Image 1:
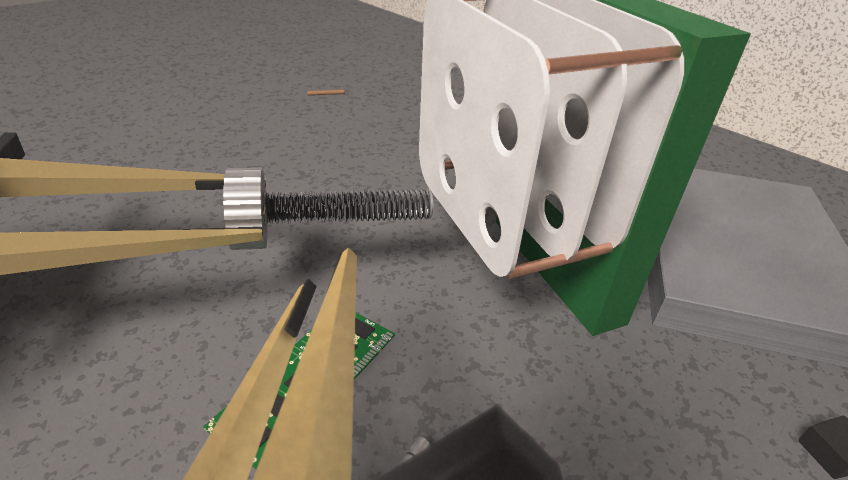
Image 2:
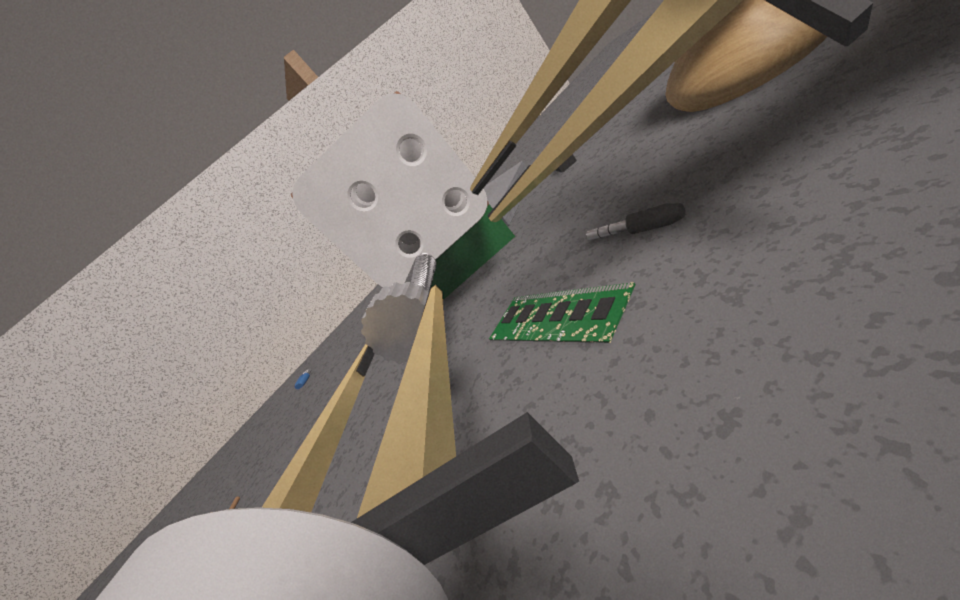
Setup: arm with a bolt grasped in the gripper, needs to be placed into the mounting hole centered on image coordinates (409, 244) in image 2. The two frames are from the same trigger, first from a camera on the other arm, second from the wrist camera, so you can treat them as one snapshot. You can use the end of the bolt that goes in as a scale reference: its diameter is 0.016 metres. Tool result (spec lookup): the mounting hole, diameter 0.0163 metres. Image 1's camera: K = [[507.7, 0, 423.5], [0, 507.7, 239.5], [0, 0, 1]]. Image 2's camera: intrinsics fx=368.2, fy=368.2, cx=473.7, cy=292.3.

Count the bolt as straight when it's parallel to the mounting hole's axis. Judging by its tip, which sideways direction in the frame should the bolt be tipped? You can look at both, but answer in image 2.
Left
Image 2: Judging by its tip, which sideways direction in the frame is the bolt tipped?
Right
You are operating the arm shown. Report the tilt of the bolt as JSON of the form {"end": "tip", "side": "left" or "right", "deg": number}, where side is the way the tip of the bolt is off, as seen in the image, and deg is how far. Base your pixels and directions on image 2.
{"end": "tip", "side": "right", "deg": 10.3}
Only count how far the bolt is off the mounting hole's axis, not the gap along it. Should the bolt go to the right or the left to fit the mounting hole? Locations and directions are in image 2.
It should go to the left.
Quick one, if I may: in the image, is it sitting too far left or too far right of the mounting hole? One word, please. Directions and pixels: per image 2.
right
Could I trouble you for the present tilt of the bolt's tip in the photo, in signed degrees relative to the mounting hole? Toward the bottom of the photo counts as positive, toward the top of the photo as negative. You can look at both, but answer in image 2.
-3.5°
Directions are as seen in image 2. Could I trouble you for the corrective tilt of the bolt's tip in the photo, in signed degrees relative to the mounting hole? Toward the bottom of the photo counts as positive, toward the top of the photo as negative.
+3.5°
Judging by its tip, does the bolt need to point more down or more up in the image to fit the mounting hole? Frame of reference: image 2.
down
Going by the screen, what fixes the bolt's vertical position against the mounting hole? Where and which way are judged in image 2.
Bring it higher
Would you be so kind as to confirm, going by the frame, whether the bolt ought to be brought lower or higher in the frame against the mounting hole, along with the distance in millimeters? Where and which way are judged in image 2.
Higher, 12.4 mm
